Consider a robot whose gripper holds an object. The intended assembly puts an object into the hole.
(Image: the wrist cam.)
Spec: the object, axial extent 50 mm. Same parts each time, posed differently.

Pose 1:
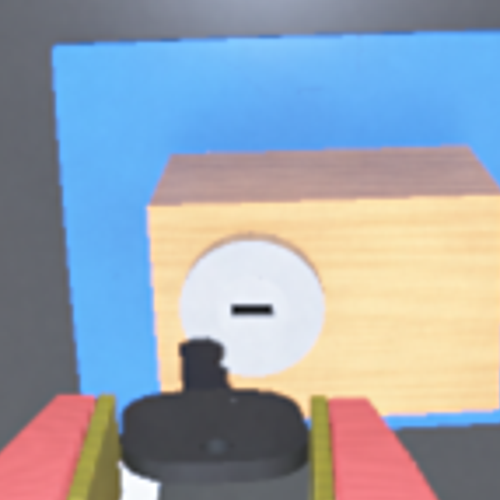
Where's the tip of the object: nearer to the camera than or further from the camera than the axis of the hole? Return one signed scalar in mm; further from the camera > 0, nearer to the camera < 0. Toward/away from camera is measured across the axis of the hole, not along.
-2.7

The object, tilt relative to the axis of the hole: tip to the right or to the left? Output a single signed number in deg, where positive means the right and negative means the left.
-6

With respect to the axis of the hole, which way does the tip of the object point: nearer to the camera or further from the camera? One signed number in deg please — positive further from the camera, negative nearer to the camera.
4

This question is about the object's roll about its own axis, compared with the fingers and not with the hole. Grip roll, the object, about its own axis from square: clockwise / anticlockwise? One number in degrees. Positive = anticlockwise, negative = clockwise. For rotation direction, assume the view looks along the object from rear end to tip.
0

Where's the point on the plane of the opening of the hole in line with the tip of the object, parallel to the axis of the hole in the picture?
[210, 291]

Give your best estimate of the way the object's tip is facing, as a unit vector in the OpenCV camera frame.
[-0.11, -0.17, 0.98]

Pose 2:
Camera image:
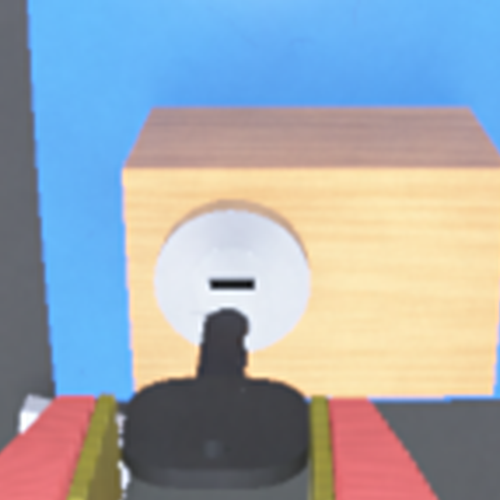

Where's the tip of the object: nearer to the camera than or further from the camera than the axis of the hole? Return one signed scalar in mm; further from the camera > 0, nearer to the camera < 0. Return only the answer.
0.0

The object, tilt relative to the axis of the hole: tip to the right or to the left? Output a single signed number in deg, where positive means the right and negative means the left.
0

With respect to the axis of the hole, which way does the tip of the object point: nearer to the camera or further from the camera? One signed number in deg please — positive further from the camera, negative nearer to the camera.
0

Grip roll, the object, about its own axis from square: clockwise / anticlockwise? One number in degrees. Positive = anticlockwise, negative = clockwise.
0

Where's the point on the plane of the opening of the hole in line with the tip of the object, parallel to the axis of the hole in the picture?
[232, 283]

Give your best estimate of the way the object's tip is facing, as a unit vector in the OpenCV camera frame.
[0.00, -0.29, 0.96]

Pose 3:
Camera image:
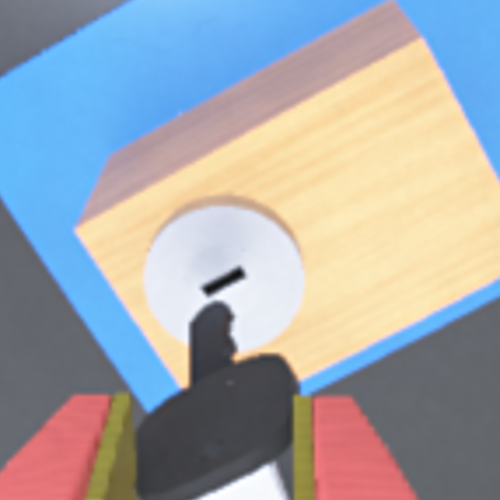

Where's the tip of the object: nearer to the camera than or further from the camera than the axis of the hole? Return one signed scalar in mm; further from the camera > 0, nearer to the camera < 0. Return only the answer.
1.5

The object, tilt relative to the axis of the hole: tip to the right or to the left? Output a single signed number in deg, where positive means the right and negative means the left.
-3

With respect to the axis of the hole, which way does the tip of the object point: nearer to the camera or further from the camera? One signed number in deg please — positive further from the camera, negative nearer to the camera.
-1

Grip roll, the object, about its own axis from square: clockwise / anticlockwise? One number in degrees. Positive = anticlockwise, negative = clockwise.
29

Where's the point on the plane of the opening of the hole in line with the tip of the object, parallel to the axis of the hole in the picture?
[214, 289]

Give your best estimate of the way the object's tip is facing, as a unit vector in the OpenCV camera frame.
[-0.07, -0.31, 0.95]
